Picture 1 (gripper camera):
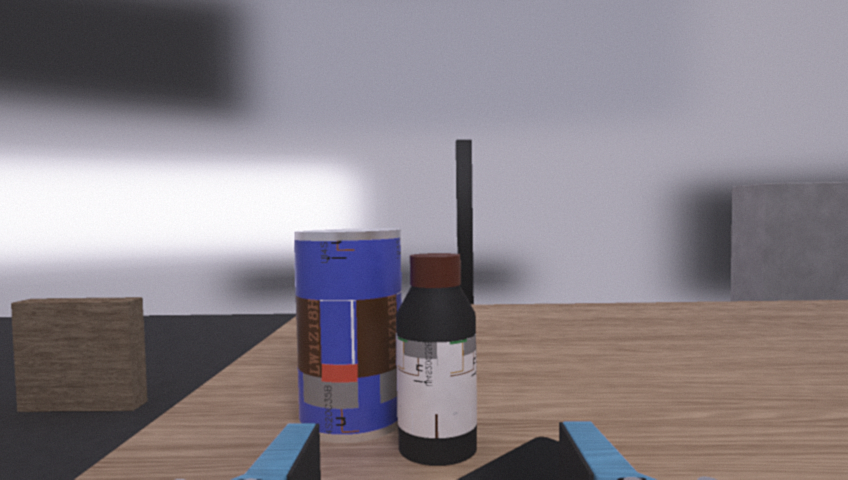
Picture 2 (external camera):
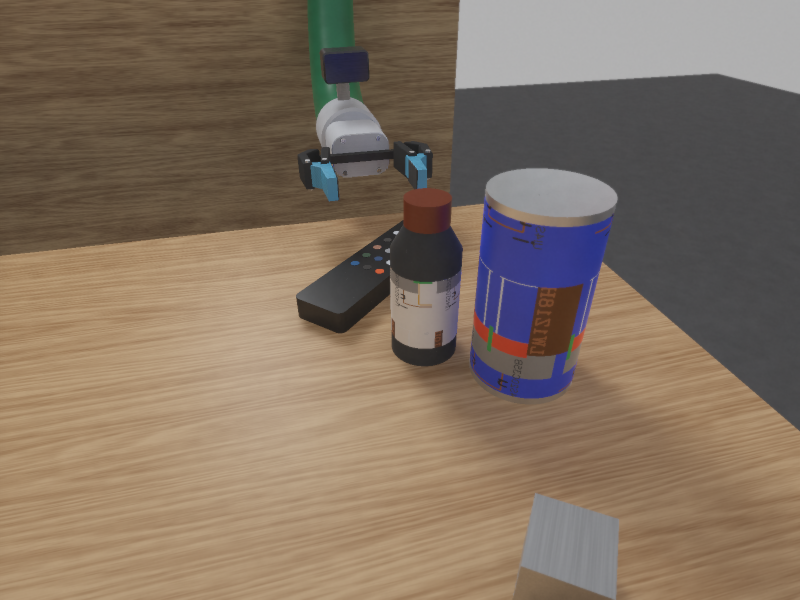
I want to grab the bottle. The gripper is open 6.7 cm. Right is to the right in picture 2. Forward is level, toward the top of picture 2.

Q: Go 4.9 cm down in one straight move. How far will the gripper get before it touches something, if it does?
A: About 3.1 cm
